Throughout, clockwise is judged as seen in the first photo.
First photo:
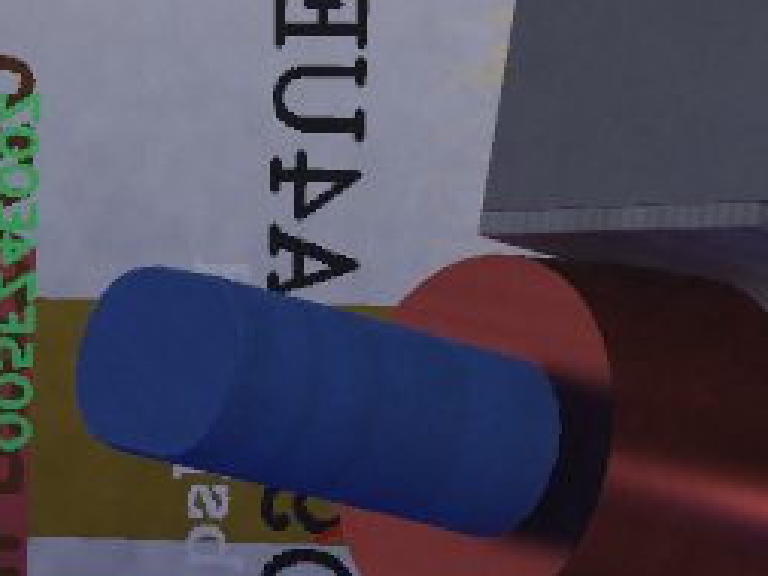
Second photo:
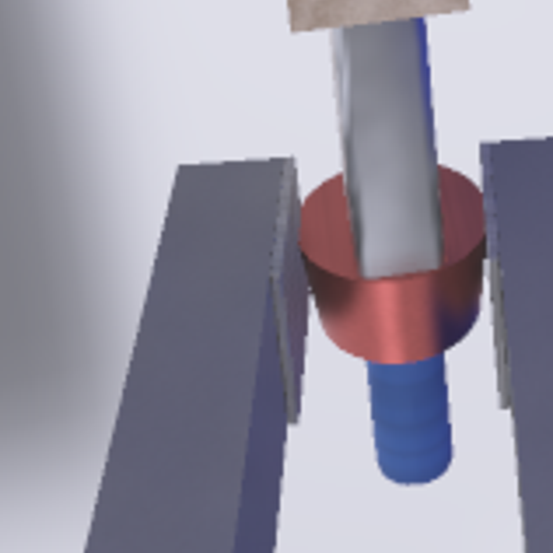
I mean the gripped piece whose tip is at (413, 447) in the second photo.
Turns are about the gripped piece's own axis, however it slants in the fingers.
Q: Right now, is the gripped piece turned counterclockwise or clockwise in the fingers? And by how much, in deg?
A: Clockwise, 7 deg
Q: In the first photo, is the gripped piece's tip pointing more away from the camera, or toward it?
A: Toward
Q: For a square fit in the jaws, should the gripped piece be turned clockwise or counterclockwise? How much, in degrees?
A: Counterclockwise, 7 deg
